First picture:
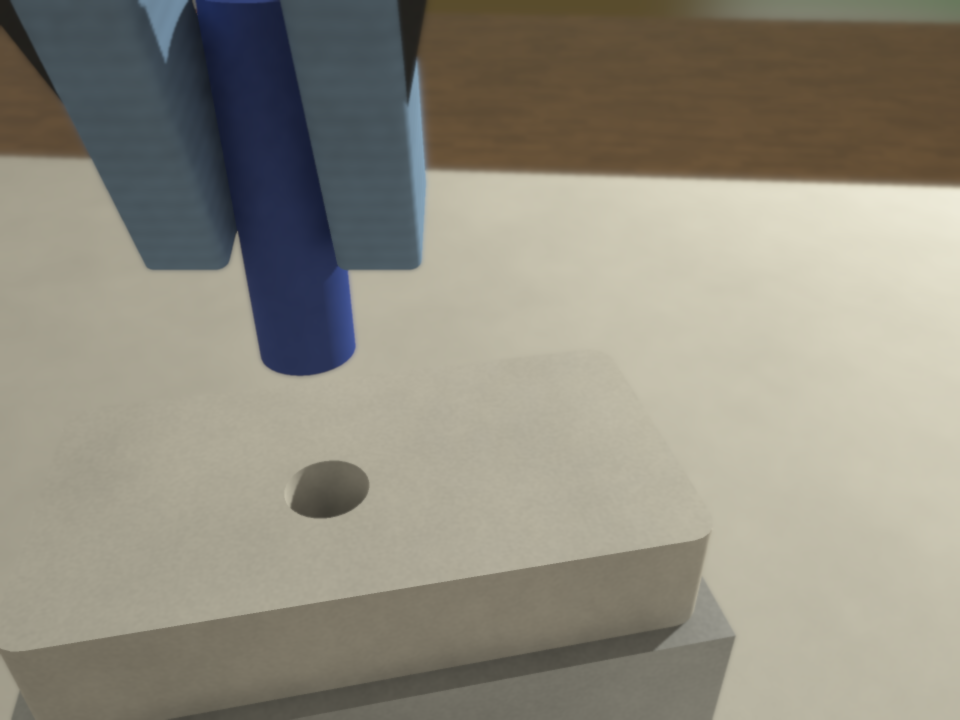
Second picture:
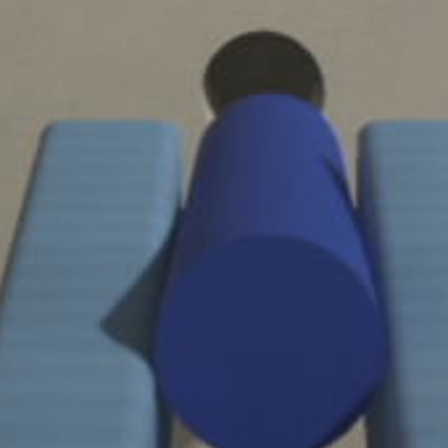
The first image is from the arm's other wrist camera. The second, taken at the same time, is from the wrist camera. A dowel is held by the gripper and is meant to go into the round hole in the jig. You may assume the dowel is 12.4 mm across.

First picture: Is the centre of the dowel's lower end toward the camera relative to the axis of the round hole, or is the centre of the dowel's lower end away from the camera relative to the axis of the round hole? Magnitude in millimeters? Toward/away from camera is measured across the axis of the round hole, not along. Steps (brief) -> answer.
Tip at (308, 349), round hole at (327, 488)
Gap along the axis ≈ 26.3 mm
Pushed straight in, it lands at (329, 496)
Its miss has a component of 8.1 px toward the camera
Scale that way ≈ 4.49 px/mm
Offset = 8.1 / 4.49 = 1.8 mm
Answer: Toward, 1.8 mm
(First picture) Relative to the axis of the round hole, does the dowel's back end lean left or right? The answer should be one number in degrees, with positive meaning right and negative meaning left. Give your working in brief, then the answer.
Tip at (308, 349)
30 mm back along its center line: (276, 122)
If it were straight, that would be at (276, 122)
The difference has a component of 0.0 px left
At about 9.22 px/mm, that's 0.0 / 9.22 = 0.0 mm
Its back end leans asin(0.0 / 30) = 0° that way
Answer: 0
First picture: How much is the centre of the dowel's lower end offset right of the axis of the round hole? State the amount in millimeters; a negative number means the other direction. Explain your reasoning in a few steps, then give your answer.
Tip at (308, 349), round hole at (327, 488)
Gap along the axis ≈ 26.3 mm
Pushed straight in, it lands at (329, 496)
Its miss has a component of 1.1 px right
Scale that way ≈ 6.76 px/mm
Offset = 1.1 / 6.76 = 0.2 mm
Answer: 0.2
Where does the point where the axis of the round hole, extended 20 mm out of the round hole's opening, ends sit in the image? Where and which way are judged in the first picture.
(311, 381)
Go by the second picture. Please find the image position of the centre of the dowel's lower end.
(268, 166)
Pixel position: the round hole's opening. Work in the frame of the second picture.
(262, 92)
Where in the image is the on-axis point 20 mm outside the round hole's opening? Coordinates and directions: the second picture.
(262, 131)
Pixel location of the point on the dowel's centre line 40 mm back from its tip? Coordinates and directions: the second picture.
(268, 327)
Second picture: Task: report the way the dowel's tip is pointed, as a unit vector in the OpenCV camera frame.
[0.00, -0.01, 1.00]
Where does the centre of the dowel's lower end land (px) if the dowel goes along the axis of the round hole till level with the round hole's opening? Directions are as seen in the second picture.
(268, 109)
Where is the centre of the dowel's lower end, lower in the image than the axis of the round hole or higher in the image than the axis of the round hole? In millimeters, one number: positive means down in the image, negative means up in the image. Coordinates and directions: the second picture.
1.7
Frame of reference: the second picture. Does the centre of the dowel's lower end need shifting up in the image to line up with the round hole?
Yes
